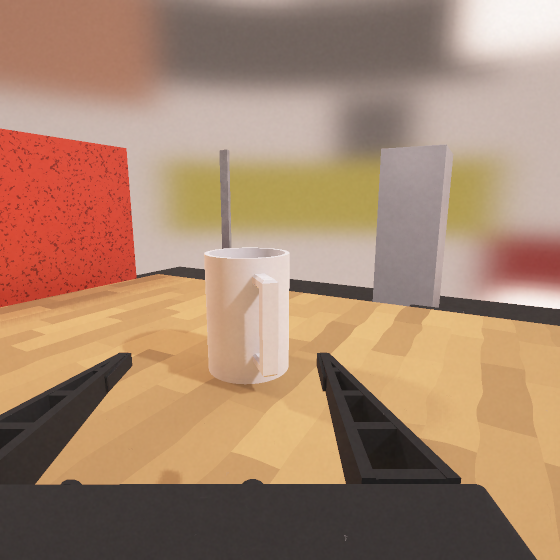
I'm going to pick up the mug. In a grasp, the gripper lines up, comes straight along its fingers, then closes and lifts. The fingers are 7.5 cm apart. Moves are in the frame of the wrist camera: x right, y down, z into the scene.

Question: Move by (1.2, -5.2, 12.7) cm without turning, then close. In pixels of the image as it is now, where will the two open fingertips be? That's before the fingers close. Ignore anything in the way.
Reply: (216, 253) and (315, 253)

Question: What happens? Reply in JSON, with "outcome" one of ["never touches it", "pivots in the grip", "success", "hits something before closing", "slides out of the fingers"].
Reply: {"outcome": "never touches it"}

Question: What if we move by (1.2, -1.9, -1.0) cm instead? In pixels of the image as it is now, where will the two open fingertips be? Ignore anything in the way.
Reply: (154, 313) and (351, 314)

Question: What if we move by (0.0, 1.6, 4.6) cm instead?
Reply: (166, 371) and (308, 371)

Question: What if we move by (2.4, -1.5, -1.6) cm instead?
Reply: (179, 328) and (385, 328)

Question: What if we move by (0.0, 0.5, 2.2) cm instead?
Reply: (150, 359) and (311, 359)
